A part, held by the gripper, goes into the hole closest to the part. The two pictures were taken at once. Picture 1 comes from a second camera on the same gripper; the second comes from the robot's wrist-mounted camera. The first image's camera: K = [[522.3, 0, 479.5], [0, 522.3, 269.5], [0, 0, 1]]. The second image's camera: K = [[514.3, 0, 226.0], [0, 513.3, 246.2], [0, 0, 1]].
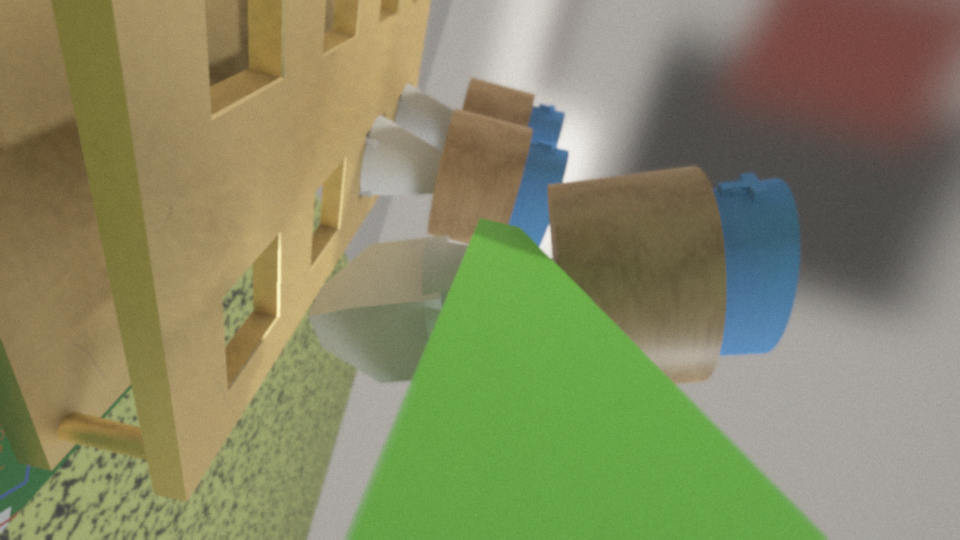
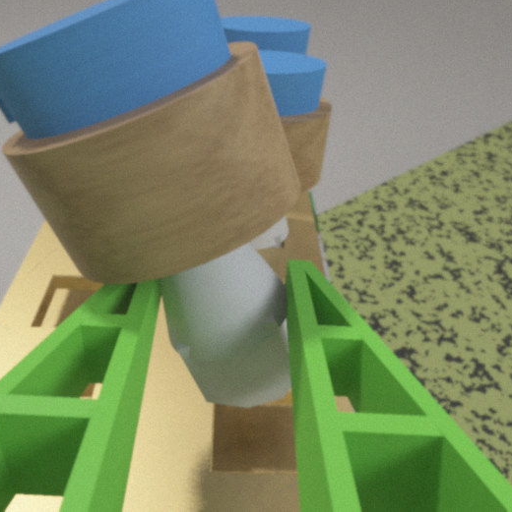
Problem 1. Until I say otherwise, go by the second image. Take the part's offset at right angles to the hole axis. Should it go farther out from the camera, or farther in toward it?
Farther in toward the camera, 2.1 mm.
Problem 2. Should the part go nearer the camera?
Yes
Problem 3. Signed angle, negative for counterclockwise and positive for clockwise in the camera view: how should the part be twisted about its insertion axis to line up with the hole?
4°
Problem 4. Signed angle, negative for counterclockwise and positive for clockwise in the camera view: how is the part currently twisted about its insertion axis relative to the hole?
-4°
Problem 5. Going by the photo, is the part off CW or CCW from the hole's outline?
It's off 4° CCW.
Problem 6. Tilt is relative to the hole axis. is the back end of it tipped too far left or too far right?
left
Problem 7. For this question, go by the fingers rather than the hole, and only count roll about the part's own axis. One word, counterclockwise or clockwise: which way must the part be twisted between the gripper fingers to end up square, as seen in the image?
clockwise
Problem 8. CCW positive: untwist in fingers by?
-4°
